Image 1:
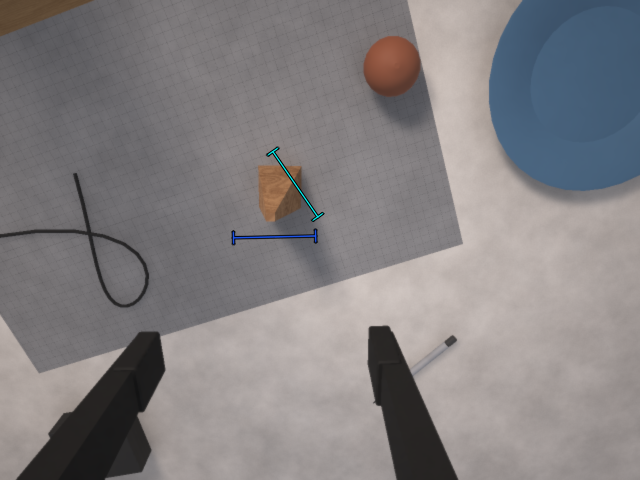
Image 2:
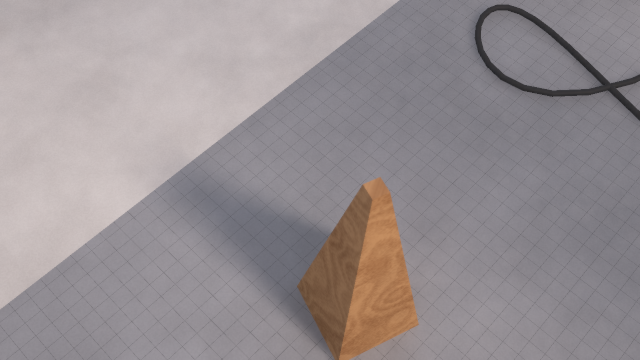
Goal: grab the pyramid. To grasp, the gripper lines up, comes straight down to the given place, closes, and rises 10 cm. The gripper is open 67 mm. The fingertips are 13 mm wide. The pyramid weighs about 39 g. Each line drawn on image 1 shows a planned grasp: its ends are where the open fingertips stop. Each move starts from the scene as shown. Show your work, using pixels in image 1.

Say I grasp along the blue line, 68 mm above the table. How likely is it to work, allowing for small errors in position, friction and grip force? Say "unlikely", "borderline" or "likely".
Open fingertips: (233, 237) and (315, 236)
Way in: clear.
Between the pads: nothing. They close 11 mm to the side of it.
Answer: unlikely

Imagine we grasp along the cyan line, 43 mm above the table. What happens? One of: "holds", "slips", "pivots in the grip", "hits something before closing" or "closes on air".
Open fingertips: (272, 151) and (317, 216)
Way in: clear.
The fingers overlap it by 16 mm from their tips.
They meet a corner or a slope.
That's too steep for friction to hold.
Answer: slips
